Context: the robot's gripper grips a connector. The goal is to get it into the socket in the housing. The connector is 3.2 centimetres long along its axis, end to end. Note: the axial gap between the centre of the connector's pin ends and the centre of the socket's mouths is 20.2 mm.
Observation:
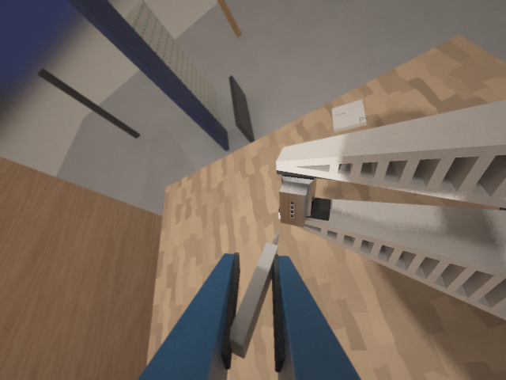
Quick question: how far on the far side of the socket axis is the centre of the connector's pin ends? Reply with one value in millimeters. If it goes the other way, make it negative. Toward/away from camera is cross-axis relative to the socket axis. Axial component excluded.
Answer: -5.8
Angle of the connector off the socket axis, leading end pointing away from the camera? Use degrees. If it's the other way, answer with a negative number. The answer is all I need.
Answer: 0
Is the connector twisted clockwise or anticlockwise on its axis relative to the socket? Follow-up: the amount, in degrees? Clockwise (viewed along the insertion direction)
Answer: Clockwise, 6 deg
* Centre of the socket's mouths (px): (291,210)
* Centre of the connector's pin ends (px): (277,237)
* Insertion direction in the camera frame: [0.37, -0.59, 0.71]
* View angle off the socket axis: 45 deg
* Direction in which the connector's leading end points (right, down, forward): [0.37, -0.59, 0.71]
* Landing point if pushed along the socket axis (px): (292,199)
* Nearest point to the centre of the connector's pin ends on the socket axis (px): (278,248)
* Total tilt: 0 deg
